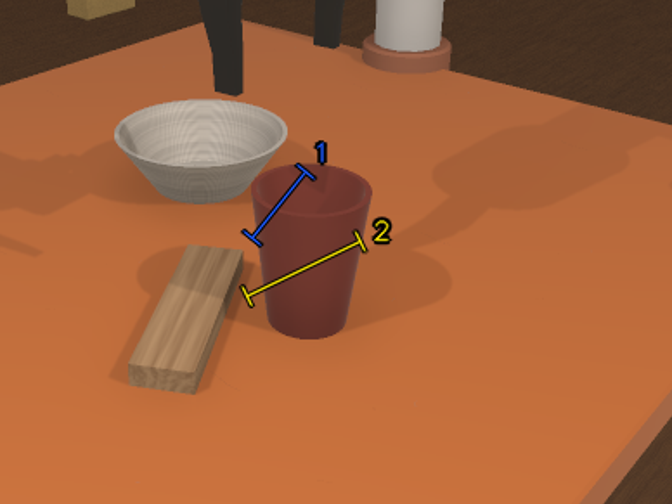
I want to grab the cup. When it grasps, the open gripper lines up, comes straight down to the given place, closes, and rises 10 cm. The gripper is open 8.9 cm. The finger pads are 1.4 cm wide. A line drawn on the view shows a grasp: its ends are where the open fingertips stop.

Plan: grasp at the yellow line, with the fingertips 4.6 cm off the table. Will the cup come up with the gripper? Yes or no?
No
